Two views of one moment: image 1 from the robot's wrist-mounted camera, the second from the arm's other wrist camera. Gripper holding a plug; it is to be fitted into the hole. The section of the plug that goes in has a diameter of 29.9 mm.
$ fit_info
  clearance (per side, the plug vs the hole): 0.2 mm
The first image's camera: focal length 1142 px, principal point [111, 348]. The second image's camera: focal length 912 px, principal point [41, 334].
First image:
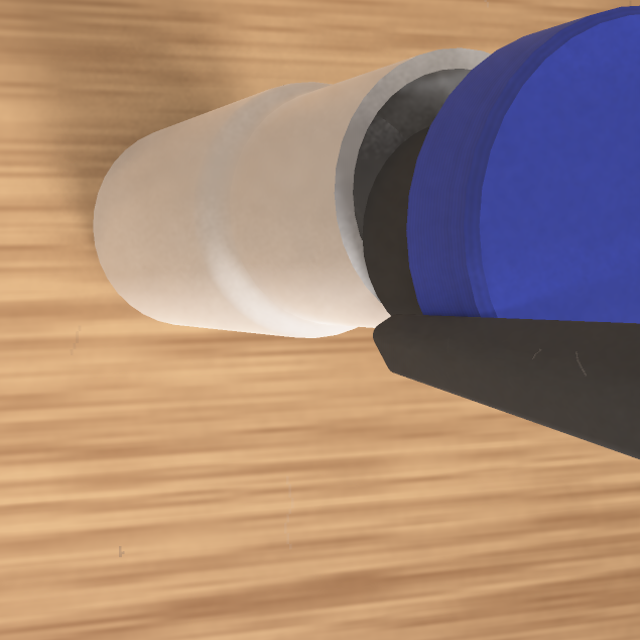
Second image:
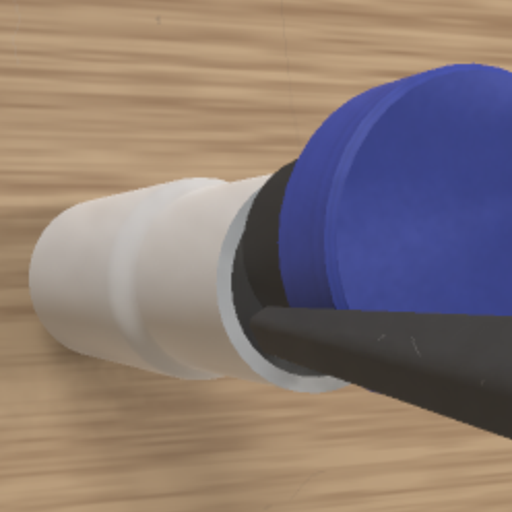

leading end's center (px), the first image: [464, 235]
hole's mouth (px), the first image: [461, 192]
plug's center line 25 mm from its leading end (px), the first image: [607, 226]
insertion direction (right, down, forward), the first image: [-0.29, -0.06, 0.95]
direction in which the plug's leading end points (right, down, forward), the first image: [-0.29, -0.06, 0.96]
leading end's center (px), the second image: [324, 246]
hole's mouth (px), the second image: [318, 280]
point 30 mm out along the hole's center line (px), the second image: [457, 282]
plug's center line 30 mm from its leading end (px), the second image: [467, 238]
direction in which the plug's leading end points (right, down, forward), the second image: [-0.29, -0.06, 0.96]
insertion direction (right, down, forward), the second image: [-0.29, -0.06, 0.96]
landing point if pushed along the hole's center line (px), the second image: [320, 246]
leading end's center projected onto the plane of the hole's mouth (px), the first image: [459, 235]
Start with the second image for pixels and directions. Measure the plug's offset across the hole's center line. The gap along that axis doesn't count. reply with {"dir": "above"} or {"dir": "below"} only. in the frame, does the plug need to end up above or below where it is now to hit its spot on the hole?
{"dir": "below"}
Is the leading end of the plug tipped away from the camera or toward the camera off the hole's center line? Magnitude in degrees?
0°
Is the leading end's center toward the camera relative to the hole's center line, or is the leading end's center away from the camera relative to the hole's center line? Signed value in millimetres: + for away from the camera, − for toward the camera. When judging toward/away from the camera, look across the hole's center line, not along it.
0.3
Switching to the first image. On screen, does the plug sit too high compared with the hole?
No
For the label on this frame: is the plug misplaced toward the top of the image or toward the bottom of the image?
Bottom
